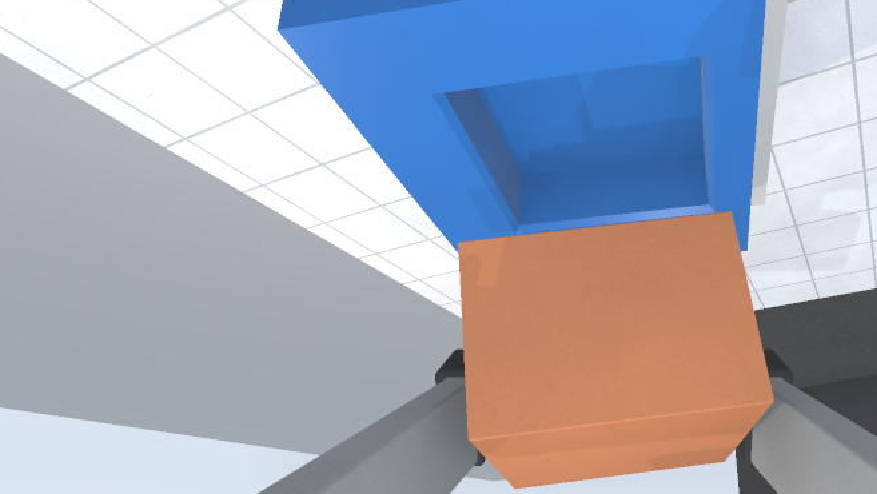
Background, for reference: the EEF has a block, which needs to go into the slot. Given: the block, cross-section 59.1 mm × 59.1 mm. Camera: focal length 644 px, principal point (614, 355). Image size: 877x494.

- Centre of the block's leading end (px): (599, 287)
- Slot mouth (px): (594, 162)
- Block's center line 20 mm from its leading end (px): (608, 359)
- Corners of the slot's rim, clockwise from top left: (442, 99), (704, 62), (709, 209), (519, 230)
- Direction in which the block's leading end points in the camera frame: [-0.13, -0.93, 0.35]
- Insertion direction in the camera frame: [-0.03, -0.94, 0.33]
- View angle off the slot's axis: 54°
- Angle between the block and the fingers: 53°
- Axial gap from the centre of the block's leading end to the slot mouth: 40 mm
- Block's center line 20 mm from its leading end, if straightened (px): (600, 360)
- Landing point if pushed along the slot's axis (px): (596, 158)

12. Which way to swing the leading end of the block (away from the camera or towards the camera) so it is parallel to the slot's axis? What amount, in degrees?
1° towards

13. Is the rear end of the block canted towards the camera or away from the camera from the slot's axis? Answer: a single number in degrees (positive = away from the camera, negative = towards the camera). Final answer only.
-1

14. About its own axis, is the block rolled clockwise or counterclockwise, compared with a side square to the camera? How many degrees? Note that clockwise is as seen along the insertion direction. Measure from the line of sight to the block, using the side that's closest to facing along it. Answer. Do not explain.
2° clockwise

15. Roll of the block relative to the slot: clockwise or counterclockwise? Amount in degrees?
9° clockwise

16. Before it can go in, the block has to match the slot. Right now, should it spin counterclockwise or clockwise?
counterclockwise

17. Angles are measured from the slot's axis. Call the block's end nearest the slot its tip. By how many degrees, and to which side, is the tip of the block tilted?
6° to the left

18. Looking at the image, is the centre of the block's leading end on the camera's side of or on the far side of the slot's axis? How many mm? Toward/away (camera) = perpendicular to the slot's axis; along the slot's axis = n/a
2 mm to the camera's side

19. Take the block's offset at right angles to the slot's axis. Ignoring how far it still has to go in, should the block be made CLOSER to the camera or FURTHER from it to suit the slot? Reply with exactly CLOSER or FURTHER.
FURTHER
